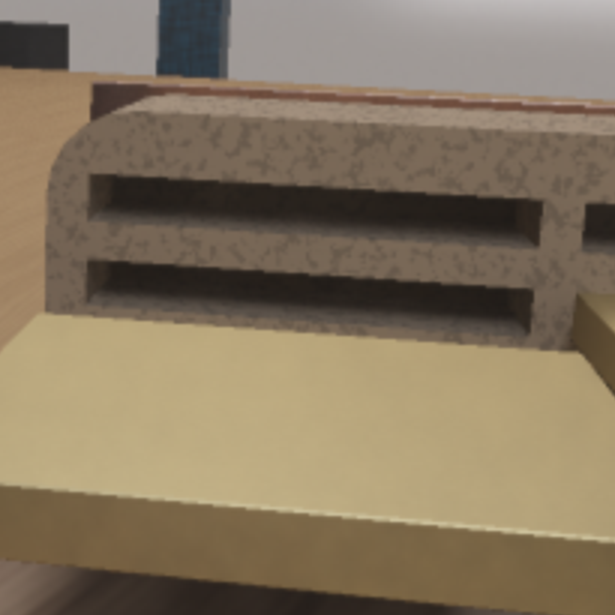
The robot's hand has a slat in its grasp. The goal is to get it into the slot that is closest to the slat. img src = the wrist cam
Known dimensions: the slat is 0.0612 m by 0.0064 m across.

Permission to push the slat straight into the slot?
Yes. It's lined up and straight, so slide it straight in.
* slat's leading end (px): [299, 359]
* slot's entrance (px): [303, 297]
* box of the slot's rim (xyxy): [85, 258, 534, 337]
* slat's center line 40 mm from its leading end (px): [289, 522]
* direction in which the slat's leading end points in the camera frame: [0.12, -0.18, 0.98]
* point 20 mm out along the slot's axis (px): [301, 339]
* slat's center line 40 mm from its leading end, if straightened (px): [289, 519]
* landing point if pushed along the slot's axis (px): [303, 299]
